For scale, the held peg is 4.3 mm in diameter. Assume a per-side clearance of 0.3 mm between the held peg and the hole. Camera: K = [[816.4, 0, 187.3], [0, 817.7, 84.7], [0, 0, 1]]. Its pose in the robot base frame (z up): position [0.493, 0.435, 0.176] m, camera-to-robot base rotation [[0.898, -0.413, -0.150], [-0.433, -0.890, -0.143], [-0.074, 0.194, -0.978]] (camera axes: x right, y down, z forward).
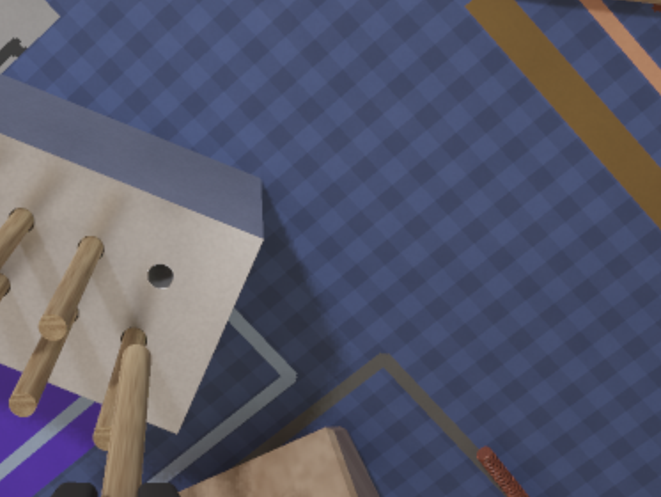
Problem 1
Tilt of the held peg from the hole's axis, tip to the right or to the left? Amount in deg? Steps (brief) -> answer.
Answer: Tip at x=136, y=357
20 mm back along its center line: x=126, y=444
If it were straight, that would be at x=114, y=444
The difference has a component of 12.2 px to the right
At about 8.31 px/mm, that's 12.2 / 8.31 = 1.5 mm
Its tail end leans asin(1.5 / 20) = 4° that way, so its tip points to the left
Answer: 4° left
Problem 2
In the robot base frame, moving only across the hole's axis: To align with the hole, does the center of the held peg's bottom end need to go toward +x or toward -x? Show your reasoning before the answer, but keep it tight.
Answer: Move to the right ≈ 0.4 mm, along [0.77, -0.64, 0.00]
Move further from the camera ≈ 2.2 mm, along [-0.64, -0.77, 0.00]
x: 0.4 × 0.77 + 2.2 × -0.64 = -1.1 mm
Answer: -x
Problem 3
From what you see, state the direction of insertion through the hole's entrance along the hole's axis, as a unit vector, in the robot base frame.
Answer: [0.00, 0.00, -1.00]
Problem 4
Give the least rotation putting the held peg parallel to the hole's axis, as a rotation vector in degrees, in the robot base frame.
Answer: [-2, -4, 0]
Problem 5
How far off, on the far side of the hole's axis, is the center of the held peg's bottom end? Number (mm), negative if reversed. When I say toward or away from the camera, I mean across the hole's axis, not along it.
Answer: -2.2
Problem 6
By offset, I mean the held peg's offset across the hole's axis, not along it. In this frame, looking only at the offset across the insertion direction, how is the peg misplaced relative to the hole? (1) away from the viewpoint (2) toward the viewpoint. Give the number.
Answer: 2
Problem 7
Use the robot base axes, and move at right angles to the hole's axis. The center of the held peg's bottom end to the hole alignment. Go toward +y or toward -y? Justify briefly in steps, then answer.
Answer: Move to the right ≈ 0.4 mm, along [0.77, -0.64, 0.00]
Move further from the camera ≈ 2.2 mm, along [-0.64, -0.77, 0.00]
y: 0.4 × -0.64 + 2.2 × -0.77 = -2.0 mm
Answer: -y
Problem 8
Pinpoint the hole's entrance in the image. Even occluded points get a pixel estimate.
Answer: x=160, y=276
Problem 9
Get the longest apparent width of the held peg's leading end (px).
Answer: 29
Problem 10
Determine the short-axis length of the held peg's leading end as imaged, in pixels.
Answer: 27
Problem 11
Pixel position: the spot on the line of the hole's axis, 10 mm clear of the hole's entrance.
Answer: x=154, y=301
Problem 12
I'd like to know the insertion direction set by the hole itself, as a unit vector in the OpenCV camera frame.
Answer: [0.07, -0.19, 0.98]
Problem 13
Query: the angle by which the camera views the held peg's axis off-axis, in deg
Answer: 30
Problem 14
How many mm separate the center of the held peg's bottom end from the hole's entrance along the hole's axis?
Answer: 32.8 mm
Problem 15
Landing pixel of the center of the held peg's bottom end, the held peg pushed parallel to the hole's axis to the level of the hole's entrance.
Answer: x=161, y=265
